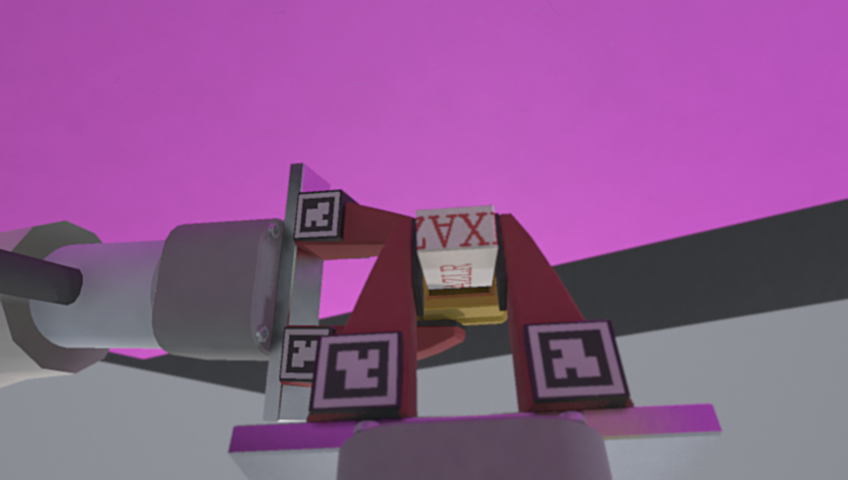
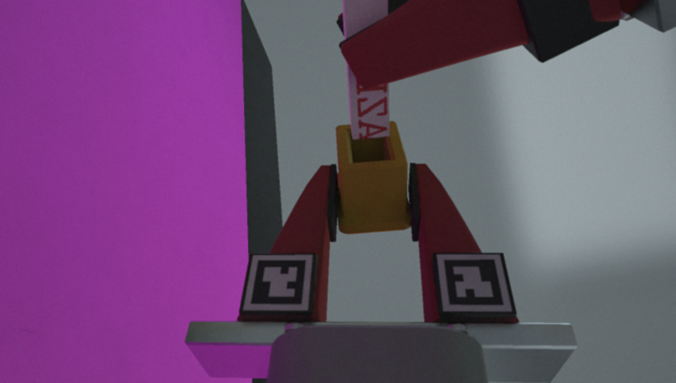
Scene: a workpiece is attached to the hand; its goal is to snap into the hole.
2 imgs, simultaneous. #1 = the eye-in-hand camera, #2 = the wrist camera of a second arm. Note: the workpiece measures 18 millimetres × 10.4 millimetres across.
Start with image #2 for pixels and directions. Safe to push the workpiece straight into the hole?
Yes. It's lined up and straight, so push it straight in.
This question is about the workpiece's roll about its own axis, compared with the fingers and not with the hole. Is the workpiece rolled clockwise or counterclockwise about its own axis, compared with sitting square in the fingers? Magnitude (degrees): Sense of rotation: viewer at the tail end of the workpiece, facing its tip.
0°
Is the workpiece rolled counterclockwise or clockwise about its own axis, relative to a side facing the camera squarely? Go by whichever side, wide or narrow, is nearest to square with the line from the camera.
counterclockwise
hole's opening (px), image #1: (459, 275)
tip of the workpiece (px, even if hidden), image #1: (458, 270)
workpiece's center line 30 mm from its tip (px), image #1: (456, 239)
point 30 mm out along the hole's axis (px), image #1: (457, 247)
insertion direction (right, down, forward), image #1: [0.07, 0.29, 0.95]
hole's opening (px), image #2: (369, 143)
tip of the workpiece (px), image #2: (368, 124)
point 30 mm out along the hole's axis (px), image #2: (365, 46)
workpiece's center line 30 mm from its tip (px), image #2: (364, 21)
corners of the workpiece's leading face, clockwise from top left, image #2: (351, 112), (381, 110), (387, 136), (354, 139)
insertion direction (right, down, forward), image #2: [0.07, 0.81, 0.58]
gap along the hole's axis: 6.5 mm
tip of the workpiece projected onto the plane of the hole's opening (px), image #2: (369, 143)
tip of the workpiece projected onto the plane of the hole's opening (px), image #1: (459, 275)
